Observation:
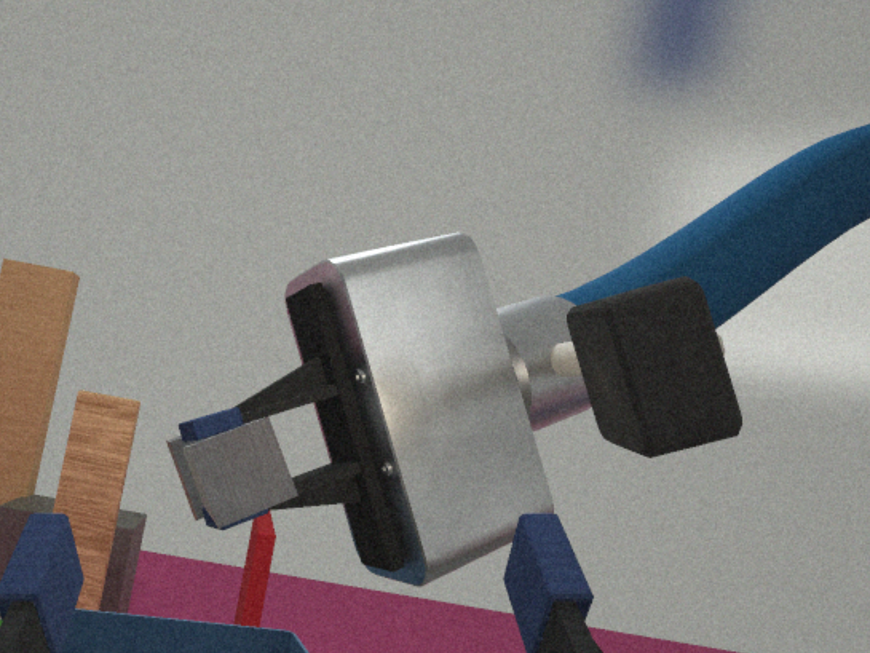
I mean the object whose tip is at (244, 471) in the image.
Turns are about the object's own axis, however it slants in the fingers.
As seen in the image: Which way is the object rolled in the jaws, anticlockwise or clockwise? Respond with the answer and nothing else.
Anticlockwise

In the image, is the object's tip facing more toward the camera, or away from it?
Toward

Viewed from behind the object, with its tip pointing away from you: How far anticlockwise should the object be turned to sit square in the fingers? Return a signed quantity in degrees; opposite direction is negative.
4
